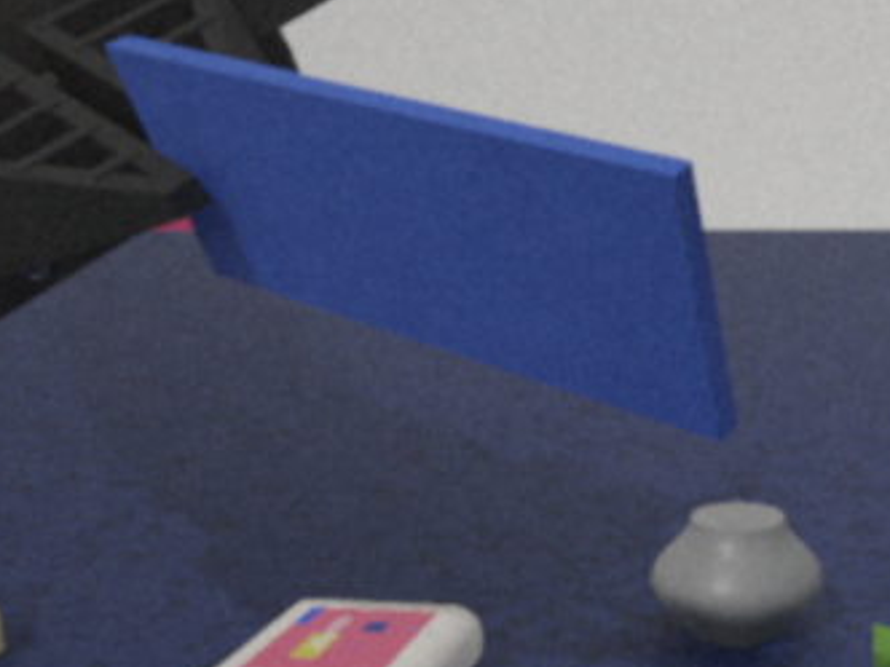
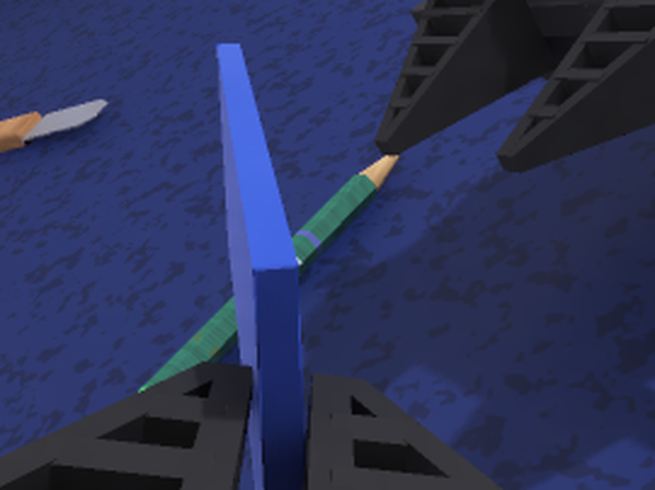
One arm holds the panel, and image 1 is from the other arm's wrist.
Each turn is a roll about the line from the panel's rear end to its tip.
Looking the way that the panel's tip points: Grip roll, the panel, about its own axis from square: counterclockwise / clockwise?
Counterclockwise

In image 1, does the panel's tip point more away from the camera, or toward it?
Toward

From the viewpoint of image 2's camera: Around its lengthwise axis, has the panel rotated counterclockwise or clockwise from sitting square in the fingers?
Counterclockwise

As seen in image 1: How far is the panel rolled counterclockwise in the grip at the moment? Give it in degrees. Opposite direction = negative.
-9

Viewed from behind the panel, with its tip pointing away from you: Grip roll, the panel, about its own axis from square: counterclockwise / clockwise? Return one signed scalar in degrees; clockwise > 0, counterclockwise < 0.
-9
